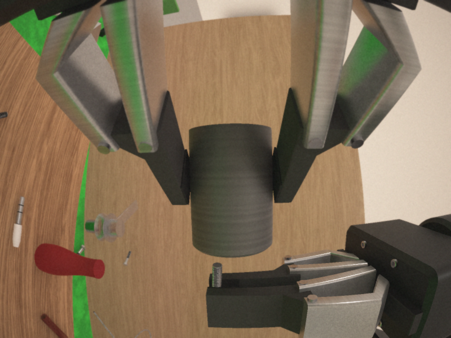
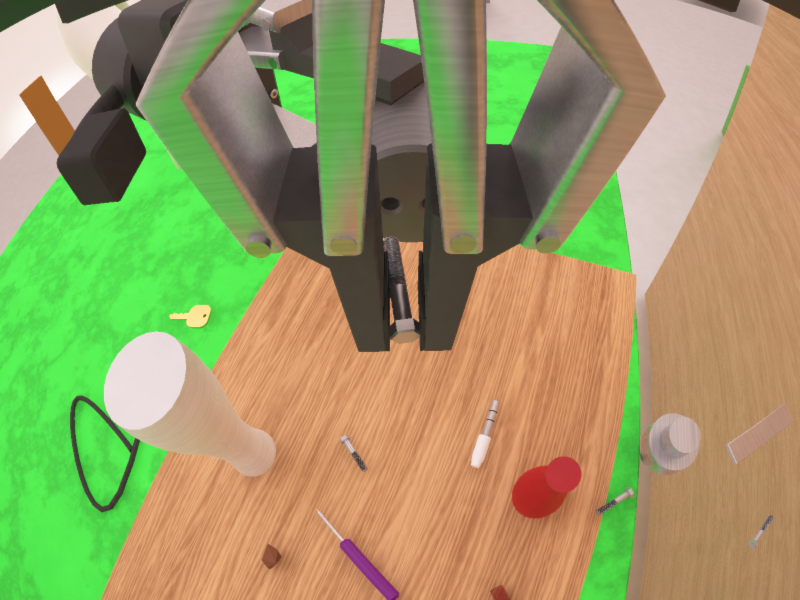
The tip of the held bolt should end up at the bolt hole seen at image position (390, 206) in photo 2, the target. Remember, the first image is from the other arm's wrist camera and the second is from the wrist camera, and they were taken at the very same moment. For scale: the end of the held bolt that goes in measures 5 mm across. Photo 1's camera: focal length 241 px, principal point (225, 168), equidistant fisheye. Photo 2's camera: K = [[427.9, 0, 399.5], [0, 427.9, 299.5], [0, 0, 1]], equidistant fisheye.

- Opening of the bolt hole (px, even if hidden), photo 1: (229, 248)
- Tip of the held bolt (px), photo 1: (217, 264)
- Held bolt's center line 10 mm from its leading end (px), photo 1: (216, 281)
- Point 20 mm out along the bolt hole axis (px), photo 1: (229, 284)
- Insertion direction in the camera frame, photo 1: [-0.02, -1.00, -0.02]
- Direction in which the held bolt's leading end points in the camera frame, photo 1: [0.03, -0.99, -0.16]
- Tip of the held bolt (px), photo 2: (390, 241)
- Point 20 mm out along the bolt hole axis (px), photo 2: (390, 259)
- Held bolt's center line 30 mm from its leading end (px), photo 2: (405, 333)
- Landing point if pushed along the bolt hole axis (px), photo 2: (390, 219)
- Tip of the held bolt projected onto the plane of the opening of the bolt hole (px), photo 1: (216, 248)
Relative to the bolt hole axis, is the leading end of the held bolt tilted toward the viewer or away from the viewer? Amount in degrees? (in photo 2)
Toward, 3 degrees
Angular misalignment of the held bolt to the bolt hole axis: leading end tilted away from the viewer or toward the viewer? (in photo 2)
Toward
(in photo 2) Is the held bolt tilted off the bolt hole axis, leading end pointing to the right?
No
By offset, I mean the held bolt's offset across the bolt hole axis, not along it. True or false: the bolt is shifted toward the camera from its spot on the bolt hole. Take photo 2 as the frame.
False
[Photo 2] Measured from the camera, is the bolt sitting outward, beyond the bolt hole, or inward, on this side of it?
Outward
